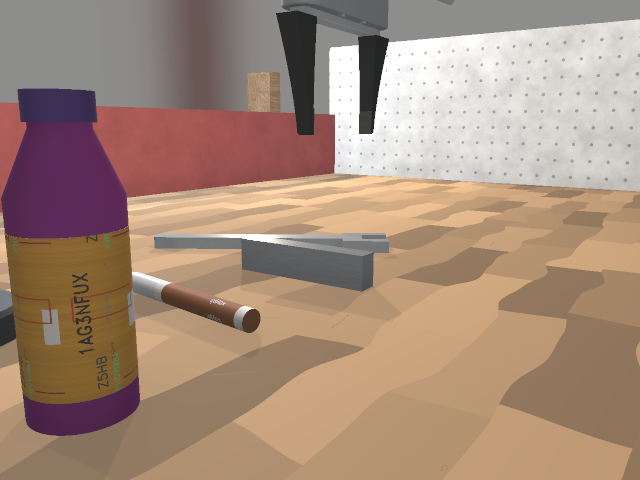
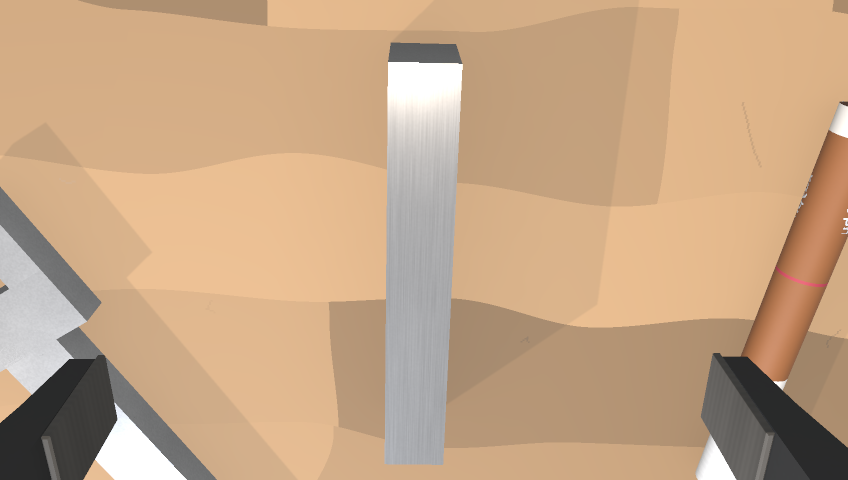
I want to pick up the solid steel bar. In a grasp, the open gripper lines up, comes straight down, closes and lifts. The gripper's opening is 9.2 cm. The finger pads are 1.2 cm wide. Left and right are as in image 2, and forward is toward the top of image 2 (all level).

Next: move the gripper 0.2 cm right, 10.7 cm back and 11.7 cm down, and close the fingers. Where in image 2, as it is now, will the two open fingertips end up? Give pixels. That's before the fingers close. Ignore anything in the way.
(289, 447) and (549, 446)

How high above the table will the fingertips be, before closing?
0.9 cm

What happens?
The fingers miss it, and close on air.
